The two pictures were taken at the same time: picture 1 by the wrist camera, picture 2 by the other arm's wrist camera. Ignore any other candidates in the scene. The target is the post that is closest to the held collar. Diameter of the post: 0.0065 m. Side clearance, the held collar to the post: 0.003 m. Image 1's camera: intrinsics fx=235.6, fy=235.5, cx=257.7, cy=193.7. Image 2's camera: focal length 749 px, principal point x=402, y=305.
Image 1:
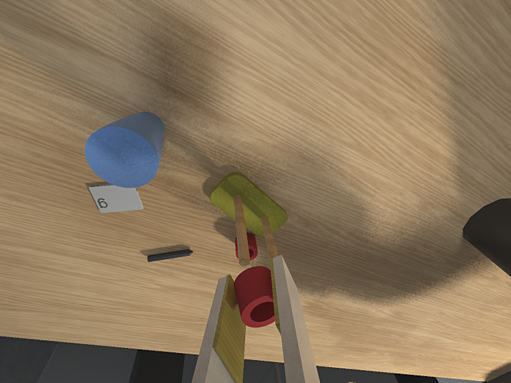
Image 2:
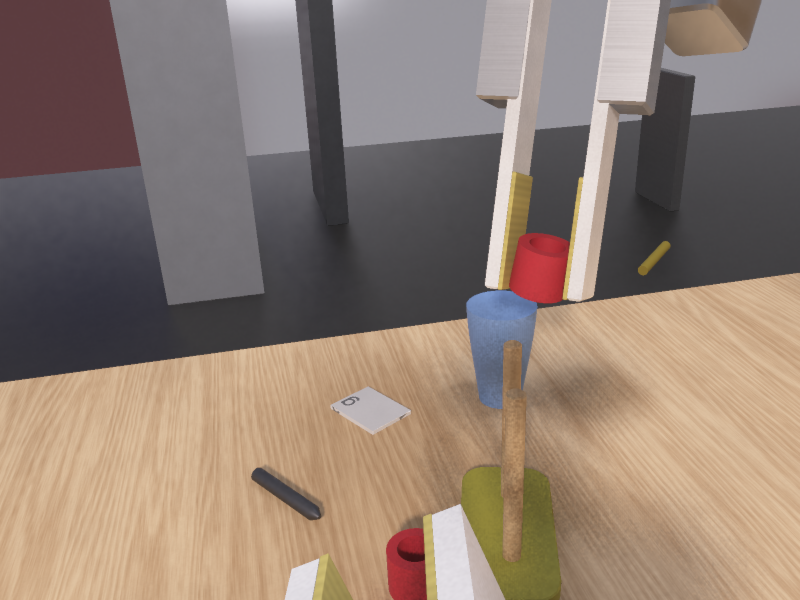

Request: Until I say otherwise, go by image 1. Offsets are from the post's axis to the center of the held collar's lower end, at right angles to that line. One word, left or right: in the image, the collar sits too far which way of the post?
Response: right
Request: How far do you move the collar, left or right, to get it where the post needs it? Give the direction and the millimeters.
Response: 3.5 mm left
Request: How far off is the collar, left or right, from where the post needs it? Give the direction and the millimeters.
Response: 3.5 mm right
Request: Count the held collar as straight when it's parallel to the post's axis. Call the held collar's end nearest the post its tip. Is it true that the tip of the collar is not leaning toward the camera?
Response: Yes
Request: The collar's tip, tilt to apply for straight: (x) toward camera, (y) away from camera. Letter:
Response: x
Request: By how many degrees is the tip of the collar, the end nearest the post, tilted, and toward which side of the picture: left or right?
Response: 9° to the left
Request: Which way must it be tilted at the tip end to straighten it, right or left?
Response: right
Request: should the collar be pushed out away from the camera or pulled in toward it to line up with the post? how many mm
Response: pushed out away from the camera, 8.4 mm
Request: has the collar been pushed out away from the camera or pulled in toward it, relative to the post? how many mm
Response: pulled in toward the camera, 8.4 mm
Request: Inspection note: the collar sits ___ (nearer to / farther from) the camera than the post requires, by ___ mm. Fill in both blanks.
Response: Nearer to, 8.4 mm
